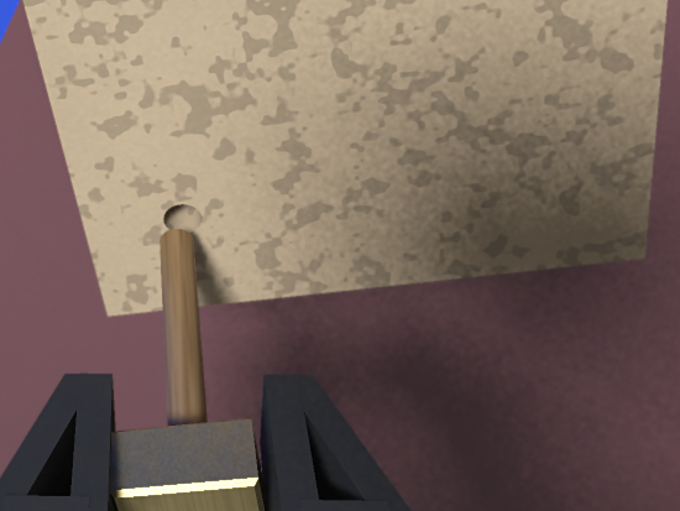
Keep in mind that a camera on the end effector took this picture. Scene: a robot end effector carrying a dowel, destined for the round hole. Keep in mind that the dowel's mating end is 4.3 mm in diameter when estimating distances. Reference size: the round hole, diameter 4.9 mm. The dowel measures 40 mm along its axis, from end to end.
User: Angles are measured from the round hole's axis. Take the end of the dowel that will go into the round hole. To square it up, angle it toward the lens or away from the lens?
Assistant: Away from the lens
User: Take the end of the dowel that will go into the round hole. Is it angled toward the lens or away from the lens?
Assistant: Toward the lens
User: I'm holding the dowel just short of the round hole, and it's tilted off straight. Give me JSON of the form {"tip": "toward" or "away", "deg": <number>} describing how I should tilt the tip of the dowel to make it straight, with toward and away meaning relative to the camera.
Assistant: {"tip": "away", "deg": 3}
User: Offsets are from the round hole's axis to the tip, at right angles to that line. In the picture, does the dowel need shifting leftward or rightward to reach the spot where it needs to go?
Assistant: It needs shifting rightward.
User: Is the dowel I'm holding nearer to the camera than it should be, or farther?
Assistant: It's farther than it should be.
